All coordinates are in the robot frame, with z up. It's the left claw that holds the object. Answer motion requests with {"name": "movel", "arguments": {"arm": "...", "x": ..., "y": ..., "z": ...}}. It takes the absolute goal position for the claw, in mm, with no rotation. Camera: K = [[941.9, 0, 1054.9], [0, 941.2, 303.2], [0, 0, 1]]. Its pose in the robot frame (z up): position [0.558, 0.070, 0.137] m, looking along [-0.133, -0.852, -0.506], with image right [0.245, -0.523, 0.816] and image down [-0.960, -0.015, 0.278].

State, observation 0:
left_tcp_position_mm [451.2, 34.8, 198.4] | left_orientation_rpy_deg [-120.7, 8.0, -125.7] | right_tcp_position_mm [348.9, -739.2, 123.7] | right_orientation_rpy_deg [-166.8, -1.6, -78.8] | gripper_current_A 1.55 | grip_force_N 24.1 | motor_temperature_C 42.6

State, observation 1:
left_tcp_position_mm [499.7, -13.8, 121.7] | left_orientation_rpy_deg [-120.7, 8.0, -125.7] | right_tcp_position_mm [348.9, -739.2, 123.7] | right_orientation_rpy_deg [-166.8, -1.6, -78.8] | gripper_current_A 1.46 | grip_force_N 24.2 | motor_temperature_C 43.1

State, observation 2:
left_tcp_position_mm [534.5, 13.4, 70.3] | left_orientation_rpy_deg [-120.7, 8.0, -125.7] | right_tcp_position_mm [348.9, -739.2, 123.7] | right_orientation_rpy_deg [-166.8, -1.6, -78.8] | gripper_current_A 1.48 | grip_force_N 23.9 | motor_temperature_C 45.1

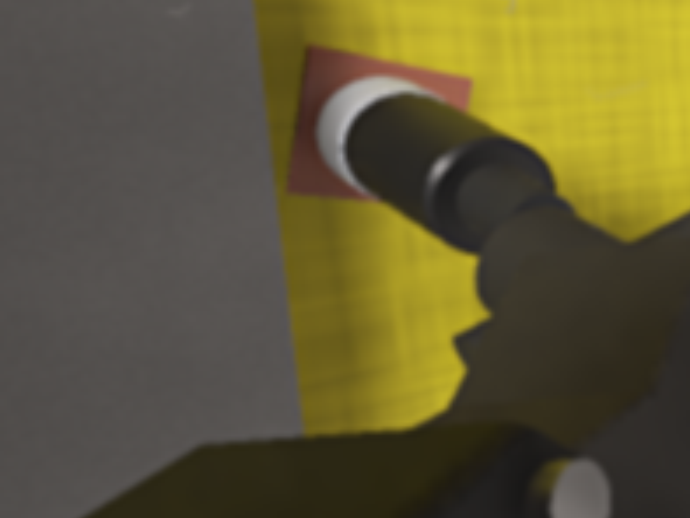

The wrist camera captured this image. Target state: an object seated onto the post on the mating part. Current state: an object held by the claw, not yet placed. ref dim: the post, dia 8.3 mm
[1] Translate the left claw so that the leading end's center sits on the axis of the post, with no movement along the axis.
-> {"name": "movel", "arguments": {"arm": "left", "x": 536.4, "y": 8.8, "z": 70.4}}
